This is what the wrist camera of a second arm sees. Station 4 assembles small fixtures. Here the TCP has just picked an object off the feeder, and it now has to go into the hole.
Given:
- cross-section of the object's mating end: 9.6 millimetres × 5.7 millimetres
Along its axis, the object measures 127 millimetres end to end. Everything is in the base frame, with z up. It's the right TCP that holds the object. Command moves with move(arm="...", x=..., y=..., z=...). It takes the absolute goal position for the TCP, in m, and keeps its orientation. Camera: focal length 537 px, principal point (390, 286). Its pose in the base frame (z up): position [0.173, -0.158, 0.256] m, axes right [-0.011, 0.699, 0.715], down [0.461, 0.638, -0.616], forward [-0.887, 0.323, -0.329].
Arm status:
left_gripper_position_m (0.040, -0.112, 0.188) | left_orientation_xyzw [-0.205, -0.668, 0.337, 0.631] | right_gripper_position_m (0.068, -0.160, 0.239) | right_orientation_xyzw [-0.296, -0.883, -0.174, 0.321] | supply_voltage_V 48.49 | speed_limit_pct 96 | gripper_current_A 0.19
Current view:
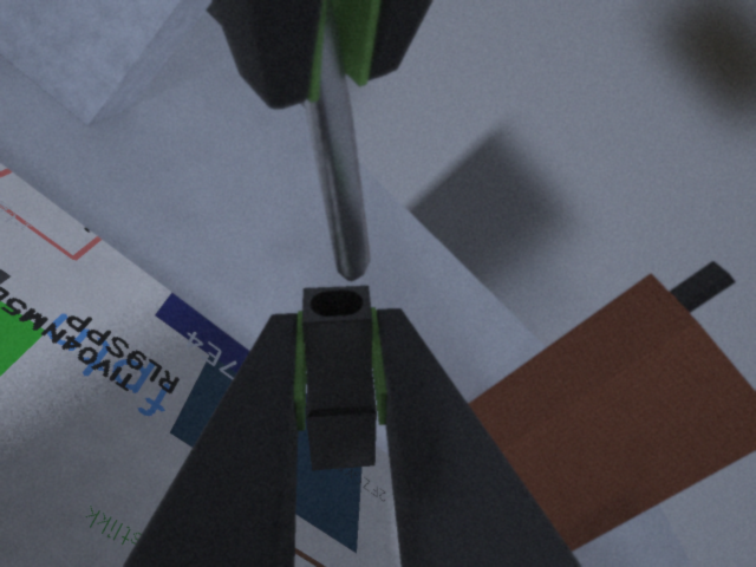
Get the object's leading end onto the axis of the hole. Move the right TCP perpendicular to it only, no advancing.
move(arm="right", x=0.069, y=-0.164, z=0.236)

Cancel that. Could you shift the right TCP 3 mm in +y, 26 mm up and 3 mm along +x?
move(arm="right", x=0.071, y=-0.157, z=0.265)
